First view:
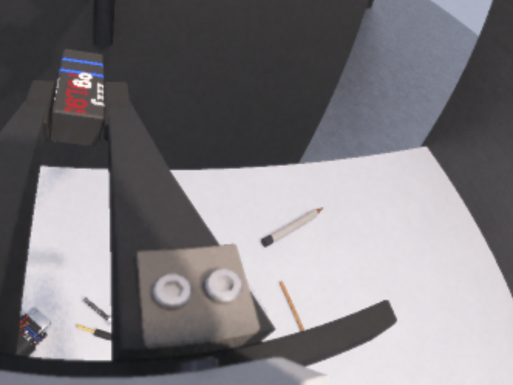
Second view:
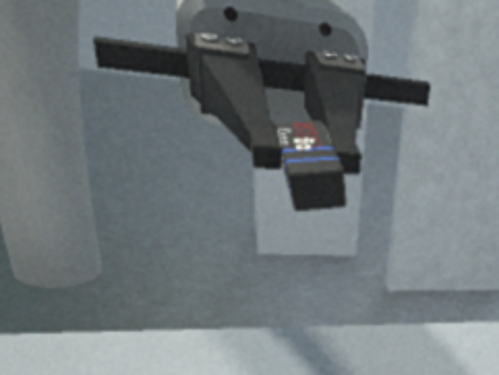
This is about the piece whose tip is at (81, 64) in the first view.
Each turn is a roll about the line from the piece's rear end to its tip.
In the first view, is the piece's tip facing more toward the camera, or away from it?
Away
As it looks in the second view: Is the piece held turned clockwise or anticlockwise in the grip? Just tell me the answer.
Anticlockwise
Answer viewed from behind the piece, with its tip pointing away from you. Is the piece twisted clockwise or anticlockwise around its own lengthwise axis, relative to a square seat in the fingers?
Clockwise
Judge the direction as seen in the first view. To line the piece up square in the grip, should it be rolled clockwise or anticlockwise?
Anticlockwise
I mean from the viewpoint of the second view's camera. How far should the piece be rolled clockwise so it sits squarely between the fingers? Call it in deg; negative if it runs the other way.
8.4
